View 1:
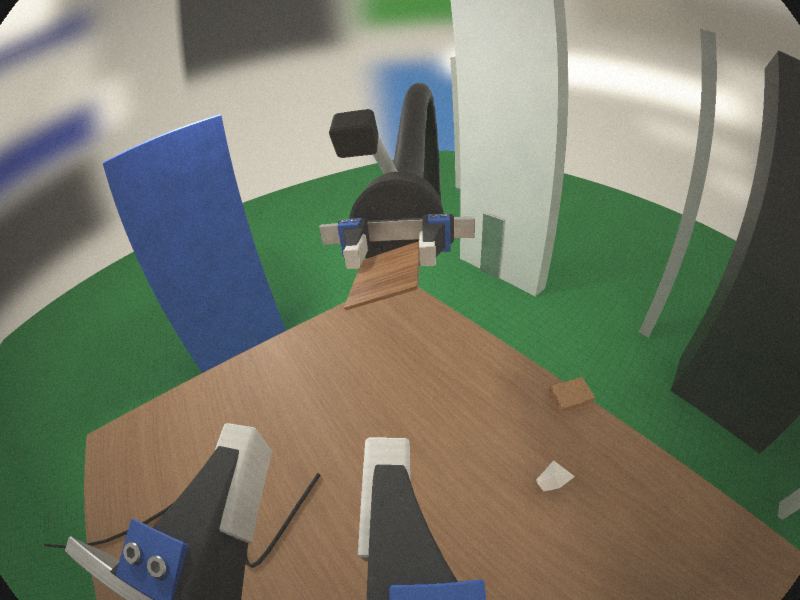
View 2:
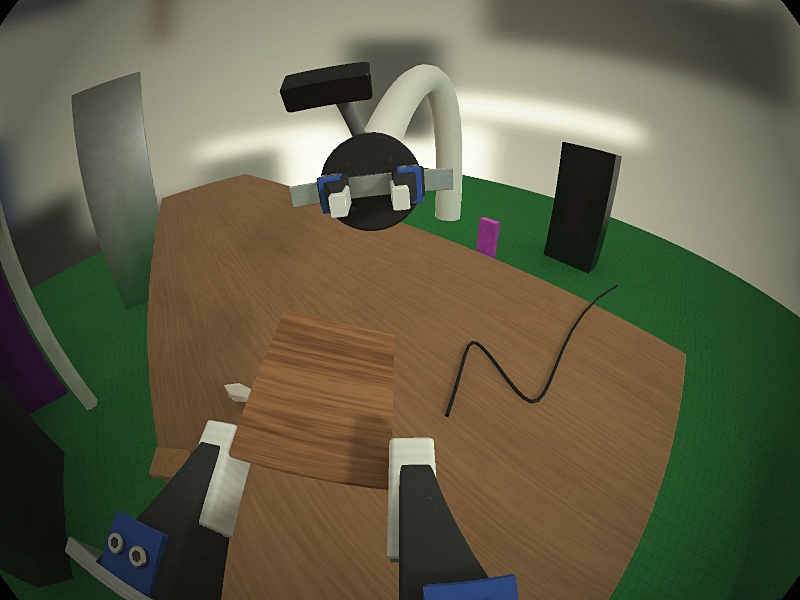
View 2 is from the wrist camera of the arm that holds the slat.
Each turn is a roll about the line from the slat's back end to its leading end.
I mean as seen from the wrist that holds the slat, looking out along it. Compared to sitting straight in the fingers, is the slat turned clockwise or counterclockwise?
Clockwise
